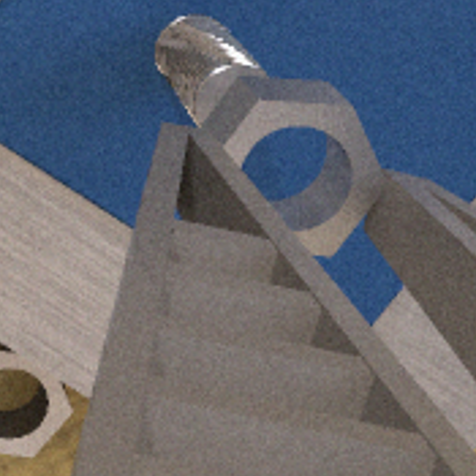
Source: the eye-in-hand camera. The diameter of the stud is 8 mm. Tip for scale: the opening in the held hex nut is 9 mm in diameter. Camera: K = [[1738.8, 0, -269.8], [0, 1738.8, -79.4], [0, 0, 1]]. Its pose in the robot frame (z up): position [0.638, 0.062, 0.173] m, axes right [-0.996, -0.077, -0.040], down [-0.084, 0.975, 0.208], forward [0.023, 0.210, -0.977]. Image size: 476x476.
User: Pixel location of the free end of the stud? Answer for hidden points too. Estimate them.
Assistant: (236, 105)
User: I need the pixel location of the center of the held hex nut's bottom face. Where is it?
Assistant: (273, 150)
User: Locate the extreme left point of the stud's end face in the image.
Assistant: (193, 104)
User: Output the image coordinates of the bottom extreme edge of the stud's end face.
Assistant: (233, 145)
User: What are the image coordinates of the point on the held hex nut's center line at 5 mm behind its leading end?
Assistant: (289, 171)
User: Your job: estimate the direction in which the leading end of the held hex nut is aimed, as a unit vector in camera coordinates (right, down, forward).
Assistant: [0.04, -0.21, 0.98]
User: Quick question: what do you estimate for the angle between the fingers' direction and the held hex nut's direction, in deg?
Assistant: 0 degrees
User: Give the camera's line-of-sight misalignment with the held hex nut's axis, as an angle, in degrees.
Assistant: 24 degrees
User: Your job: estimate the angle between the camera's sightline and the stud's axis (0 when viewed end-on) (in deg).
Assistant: 23 degrees
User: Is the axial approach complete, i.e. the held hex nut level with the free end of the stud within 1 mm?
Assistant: no
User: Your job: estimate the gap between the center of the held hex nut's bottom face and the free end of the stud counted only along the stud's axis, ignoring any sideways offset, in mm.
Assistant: 12.7 mm
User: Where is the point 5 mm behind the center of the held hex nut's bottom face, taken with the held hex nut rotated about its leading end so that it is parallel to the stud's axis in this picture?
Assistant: (289, 171)
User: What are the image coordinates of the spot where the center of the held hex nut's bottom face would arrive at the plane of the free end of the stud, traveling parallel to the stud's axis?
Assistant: (236, 103)
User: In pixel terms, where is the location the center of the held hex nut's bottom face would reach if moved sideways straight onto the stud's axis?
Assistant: (273, 152)
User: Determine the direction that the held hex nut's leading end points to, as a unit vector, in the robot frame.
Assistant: [0.00, 0.00, -1.00]
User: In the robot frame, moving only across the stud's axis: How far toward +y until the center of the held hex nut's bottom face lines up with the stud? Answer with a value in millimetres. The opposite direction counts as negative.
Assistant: +0.2
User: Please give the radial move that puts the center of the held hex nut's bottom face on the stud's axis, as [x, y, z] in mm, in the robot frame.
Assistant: [0.0, 0.2, 0.0]
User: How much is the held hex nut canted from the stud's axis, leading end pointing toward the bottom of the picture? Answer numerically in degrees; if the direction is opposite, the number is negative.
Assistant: 0
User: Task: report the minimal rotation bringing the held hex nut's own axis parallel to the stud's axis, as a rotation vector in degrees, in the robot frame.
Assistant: [0, 0, 0]
